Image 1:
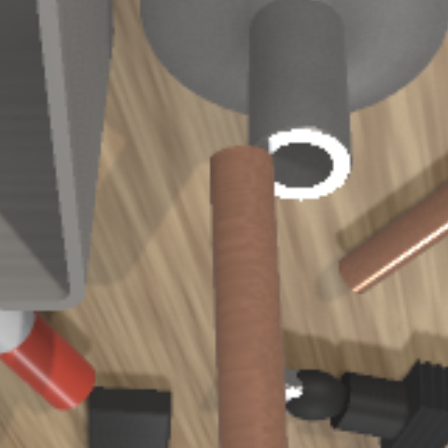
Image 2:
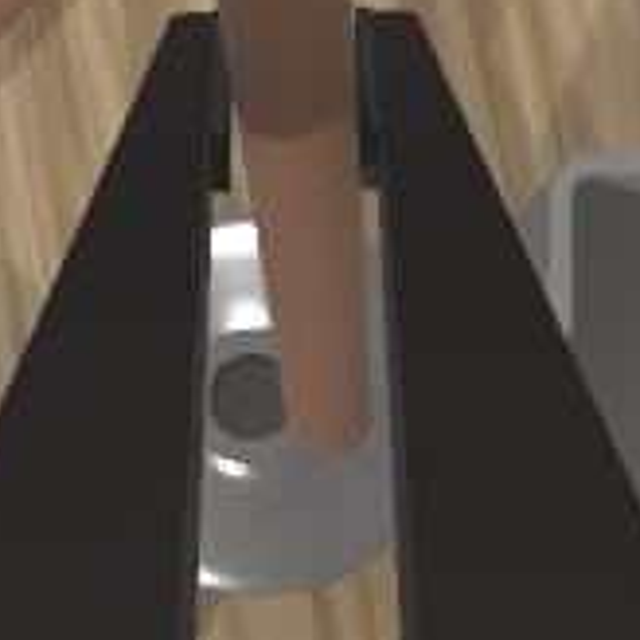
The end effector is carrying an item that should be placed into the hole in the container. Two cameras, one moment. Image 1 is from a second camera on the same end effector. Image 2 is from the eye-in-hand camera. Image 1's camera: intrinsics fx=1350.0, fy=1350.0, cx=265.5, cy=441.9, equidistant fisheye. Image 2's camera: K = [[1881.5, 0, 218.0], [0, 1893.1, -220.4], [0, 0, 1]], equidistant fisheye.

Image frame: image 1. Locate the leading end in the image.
(241,160)
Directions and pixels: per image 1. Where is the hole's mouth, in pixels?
(299,165)
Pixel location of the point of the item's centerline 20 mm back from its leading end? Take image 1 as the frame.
(246,285)
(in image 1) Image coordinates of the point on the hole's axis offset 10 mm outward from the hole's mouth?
(301,215)
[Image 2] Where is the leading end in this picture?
(329,419)
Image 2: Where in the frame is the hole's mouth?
(252,396)
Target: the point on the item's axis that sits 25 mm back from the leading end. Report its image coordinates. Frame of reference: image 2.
(321,344)
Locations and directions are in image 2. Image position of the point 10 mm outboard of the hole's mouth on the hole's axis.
(250,394)
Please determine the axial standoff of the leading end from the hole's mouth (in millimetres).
1.6
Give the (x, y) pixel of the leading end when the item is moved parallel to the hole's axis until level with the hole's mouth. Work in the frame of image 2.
(328,419)
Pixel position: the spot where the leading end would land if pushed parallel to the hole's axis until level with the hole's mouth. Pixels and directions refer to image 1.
(241,153)
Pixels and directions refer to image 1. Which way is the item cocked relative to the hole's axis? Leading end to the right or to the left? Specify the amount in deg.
2.5° left
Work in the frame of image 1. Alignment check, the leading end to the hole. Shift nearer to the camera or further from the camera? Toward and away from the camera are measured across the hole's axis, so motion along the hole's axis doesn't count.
Further
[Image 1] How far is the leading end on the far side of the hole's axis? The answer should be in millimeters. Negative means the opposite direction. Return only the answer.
-2.8
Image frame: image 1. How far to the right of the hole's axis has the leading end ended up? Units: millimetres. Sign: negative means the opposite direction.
-8.7
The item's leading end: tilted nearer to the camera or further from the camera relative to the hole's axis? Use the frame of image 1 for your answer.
Nearer
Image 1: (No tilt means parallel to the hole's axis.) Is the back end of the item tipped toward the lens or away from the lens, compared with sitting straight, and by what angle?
Away from the lens, 17.4°
